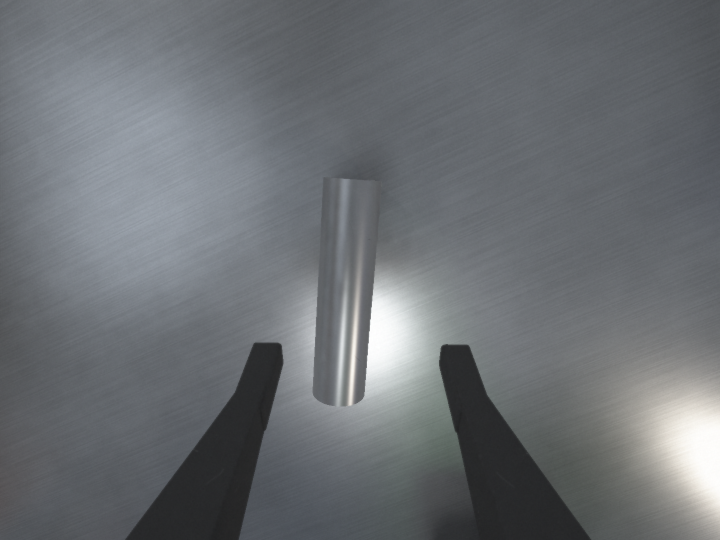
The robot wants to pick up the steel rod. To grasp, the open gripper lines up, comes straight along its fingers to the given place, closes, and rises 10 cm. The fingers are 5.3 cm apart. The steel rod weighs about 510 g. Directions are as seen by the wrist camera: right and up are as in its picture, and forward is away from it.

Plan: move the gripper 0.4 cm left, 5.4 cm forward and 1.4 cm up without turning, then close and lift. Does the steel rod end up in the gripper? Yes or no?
No

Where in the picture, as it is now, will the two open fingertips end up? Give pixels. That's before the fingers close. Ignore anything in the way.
[296, 301] and [408, 302]

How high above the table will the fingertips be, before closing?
2.4 cm

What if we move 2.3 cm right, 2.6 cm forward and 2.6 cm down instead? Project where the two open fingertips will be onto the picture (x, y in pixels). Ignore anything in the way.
[353, 403] and [484, 404]

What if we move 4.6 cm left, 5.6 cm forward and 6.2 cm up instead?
[209, 199] and [320, 200]
